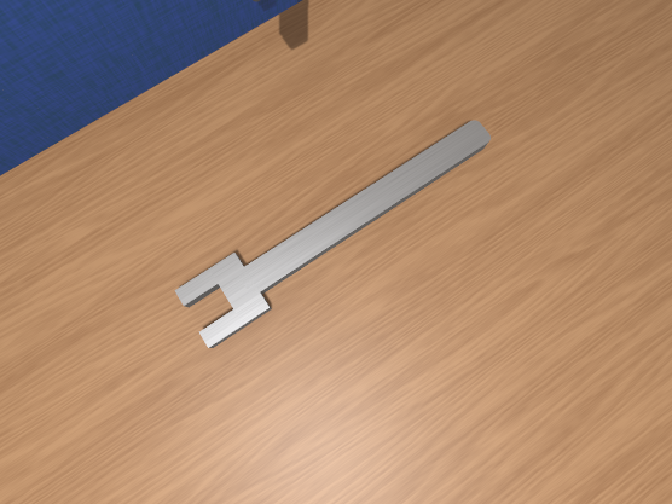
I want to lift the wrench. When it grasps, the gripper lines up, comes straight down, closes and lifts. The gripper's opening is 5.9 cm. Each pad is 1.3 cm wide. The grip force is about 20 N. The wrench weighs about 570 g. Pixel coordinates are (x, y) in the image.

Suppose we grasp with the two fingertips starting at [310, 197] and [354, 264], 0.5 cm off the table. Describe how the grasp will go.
It's held firmly, and lifts cleanly.
